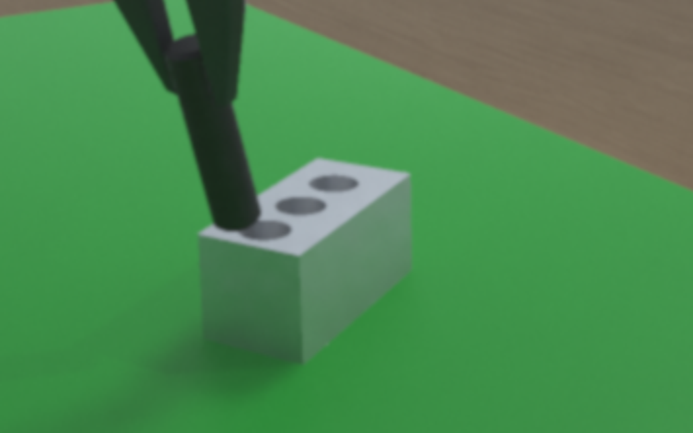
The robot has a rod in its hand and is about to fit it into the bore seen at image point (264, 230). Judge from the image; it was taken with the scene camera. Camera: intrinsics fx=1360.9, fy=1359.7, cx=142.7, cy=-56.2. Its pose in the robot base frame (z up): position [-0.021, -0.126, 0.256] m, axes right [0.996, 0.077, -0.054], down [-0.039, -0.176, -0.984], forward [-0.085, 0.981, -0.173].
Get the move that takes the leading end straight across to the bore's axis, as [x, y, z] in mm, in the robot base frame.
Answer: [10.2, 12.2, 0.0]

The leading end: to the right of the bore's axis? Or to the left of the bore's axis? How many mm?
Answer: 10 mm left

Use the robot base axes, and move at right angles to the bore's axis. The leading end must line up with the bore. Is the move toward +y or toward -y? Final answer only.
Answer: +y

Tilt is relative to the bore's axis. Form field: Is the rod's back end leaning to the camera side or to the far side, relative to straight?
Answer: The back end leans 11° to the camera side.

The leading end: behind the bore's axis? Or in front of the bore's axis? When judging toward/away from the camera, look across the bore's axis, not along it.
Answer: In front

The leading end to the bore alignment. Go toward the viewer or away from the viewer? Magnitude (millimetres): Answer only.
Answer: 12 mm away

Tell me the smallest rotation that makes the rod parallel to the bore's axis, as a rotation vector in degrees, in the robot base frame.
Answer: [-11, 11, 0]

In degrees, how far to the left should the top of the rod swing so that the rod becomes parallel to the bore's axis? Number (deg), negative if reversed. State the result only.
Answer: -11

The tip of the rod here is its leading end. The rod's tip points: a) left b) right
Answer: b

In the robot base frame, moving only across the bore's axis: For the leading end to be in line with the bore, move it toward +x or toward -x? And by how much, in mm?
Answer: 10 mm +x

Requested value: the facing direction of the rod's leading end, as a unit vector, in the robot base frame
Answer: [0.19, 0.19, -0.96]

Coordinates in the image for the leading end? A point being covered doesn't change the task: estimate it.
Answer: x=238, y=220

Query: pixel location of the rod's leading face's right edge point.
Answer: x=257, y=216

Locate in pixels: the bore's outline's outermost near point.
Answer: x=265, y=240

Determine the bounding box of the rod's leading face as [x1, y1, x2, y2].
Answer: [218, 209, 257, 232]

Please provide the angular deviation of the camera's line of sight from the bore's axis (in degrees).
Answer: 68

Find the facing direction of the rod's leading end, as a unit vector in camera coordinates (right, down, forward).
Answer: [0.25, 0.91, 0.34]

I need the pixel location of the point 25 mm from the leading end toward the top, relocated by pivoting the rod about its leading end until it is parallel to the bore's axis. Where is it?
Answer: x=235, y=160

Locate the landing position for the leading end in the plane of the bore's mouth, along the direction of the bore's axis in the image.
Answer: x=239, y=242
